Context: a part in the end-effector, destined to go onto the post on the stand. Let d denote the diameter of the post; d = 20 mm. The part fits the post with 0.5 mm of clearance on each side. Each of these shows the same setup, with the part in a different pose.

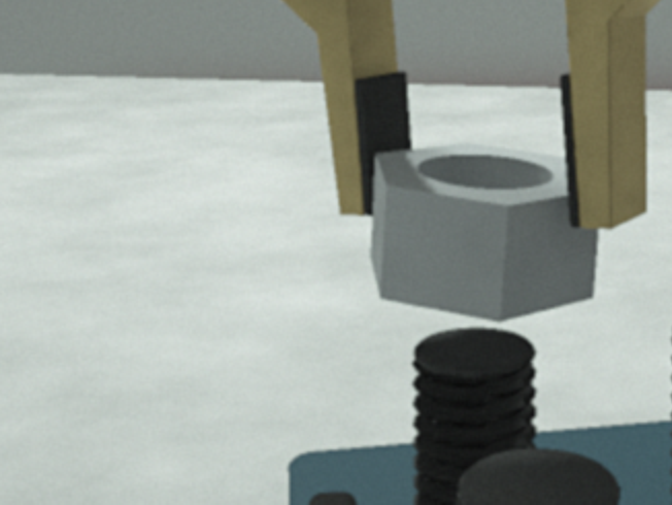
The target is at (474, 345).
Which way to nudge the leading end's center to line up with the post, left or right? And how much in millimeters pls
left, 0.7 mm
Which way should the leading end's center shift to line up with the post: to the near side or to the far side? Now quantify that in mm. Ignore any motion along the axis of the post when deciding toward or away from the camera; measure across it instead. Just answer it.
far side, 3.3 mm
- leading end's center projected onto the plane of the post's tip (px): (478, 353)
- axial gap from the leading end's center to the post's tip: 11.9 mm

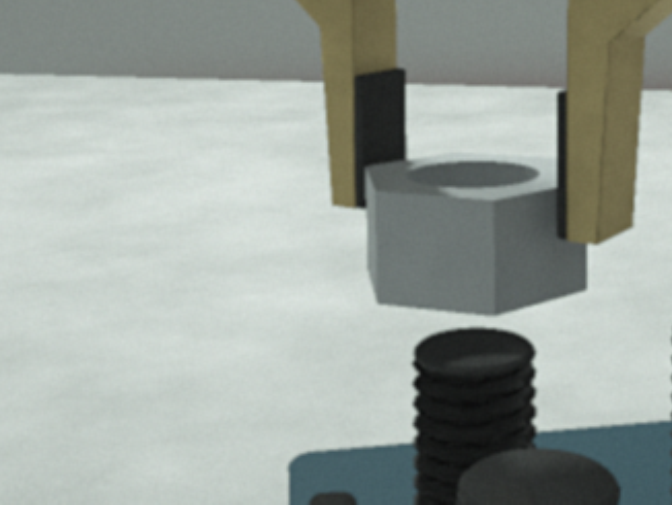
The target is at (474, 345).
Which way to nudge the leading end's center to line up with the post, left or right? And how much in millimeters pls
0.0 mm
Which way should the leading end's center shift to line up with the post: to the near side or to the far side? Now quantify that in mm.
0.0 mm
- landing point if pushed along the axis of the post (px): (474, 345)
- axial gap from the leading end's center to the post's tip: 10.5 mm

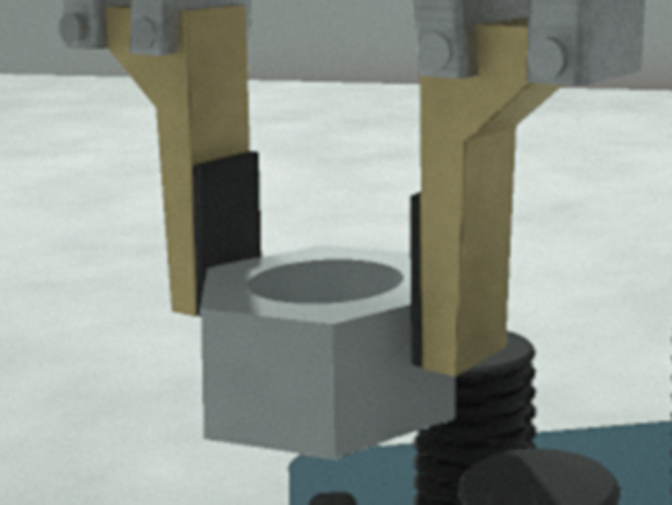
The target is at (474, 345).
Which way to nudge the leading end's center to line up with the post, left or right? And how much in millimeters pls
right, 21.4 mm
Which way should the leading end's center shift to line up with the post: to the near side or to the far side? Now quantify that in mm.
far side, 24.7 mm
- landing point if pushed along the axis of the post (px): (328, 413)
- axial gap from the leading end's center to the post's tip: 1.6 mm

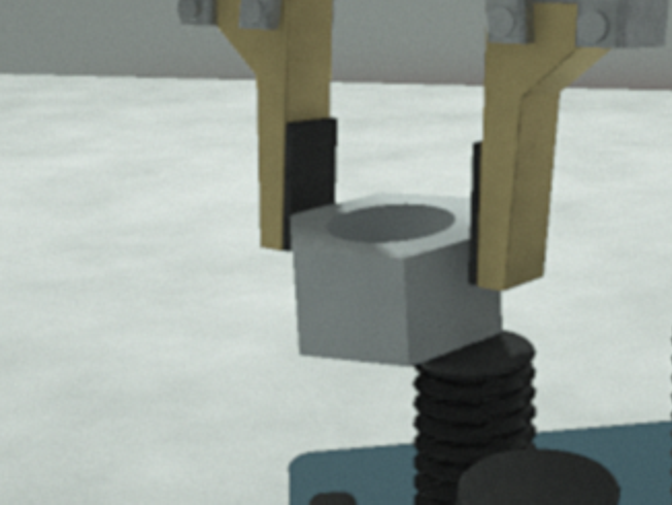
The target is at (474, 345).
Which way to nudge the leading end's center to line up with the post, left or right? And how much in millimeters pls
right, 12.4 mm
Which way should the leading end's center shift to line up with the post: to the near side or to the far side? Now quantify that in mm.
near side, 8.3 mm
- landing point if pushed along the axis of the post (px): (396, 330)
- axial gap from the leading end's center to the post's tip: 1.3 mm

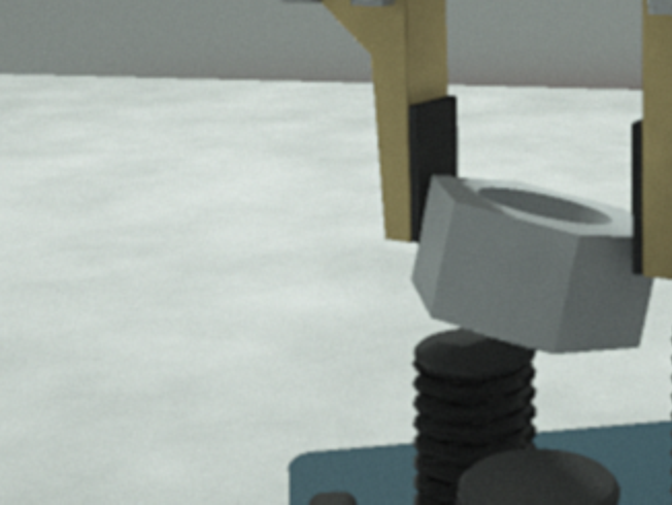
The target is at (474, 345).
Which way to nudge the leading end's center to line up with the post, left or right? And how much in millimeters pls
left, 7.4 mm
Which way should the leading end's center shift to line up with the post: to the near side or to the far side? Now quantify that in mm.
far side, 7.3 mm
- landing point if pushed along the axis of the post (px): (521, 362)
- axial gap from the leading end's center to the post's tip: 7.4 mm

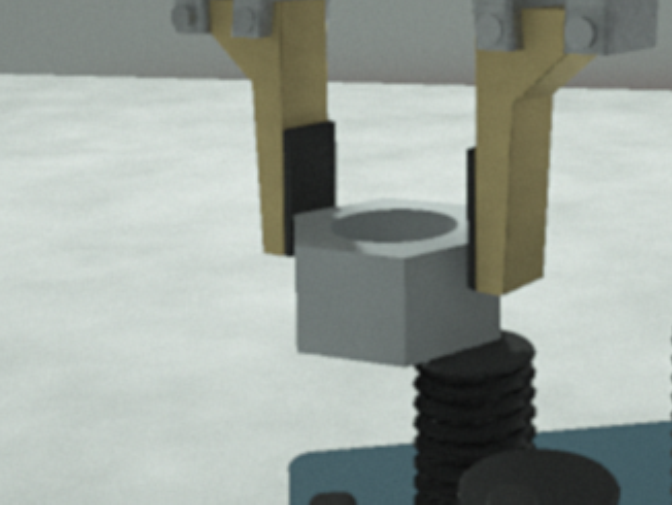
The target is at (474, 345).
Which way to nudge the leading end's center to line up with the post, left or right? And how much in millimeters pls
right, 12.7 mm
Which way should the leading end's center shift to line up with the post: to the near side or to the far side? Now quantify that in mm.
near side, 8.9 mm
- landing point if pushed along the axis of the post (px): (395, 329)
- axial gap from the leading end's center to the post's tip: 0.6 mm

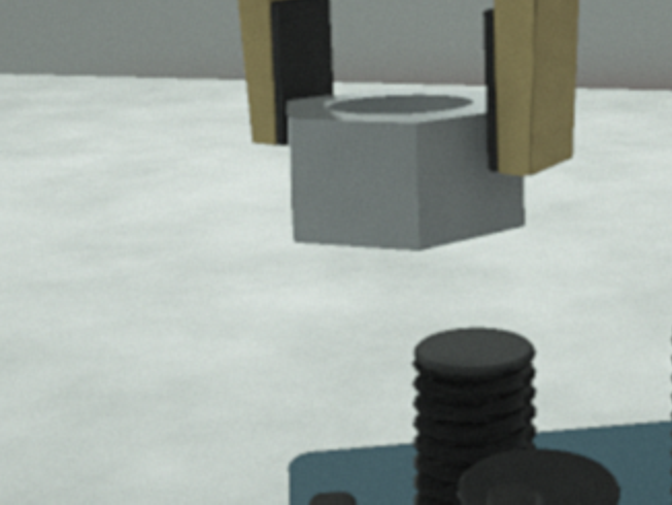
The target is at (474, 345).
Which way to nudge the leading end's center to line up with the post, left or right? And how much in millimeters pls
right, 10.4 mm
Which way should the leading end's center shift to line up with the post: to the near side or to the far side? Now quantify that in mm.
far side, 13.6 mm
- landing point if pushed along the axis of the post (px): (406, 379)
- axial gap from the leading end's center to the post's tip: 23.7 mm

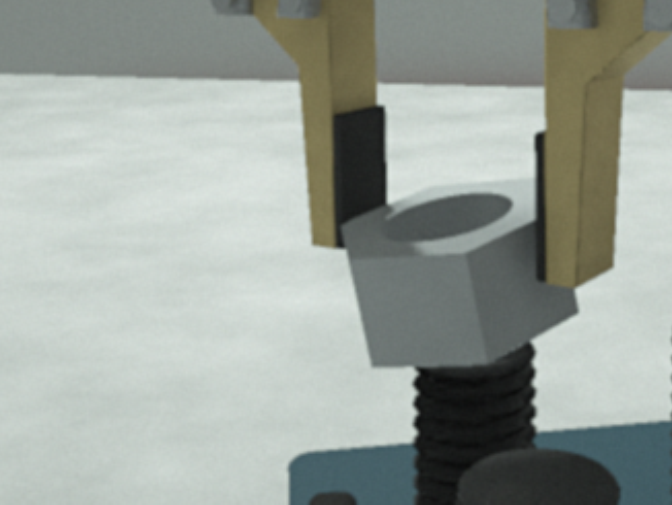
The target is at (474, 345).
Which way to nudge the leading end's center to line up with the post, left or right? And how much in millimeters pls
right, 1.0 mm
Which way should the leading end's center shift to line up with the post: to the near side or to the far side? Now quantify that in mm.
far side, 1.4 mm
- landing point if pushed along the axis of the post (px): (467, 349)
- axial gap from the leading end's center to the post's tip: 4.8 mm
